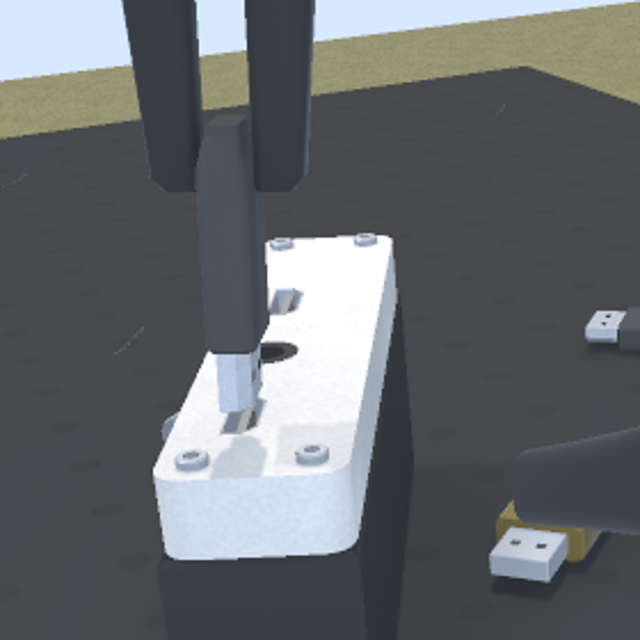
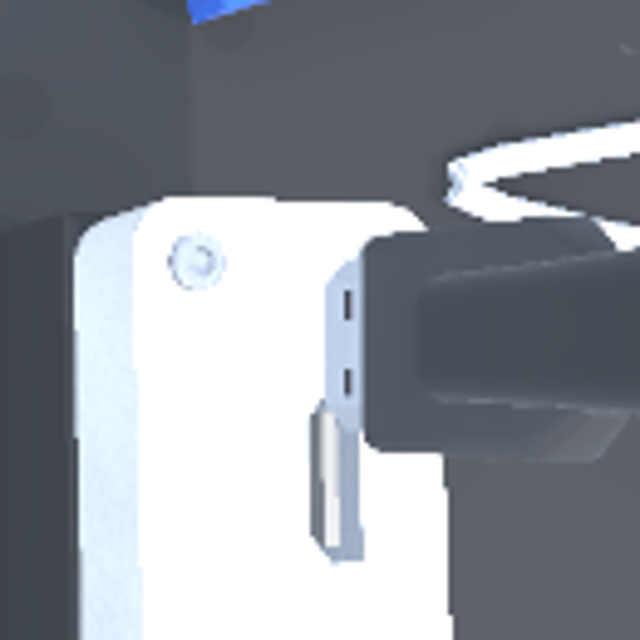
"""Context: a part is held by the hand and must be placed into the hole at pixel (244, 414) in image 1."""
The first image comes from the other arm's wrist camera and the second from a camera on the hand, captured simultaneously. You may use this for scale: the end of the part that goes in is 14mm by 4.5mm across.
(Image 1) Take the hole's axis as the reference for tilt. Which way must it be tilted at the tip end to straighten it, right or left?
right
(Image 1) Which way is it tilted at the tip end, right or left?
left
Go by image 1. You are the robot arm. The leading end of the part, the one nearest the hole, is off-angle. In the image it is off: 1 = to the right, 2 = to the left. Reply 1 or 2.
2
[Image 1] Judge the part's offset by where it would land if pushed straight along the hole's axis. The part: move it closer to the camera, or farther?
Farther
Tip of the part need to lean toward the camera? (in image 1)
No
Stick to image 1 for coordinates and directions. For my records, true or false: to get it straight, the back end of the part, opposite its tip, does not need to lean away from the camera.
True
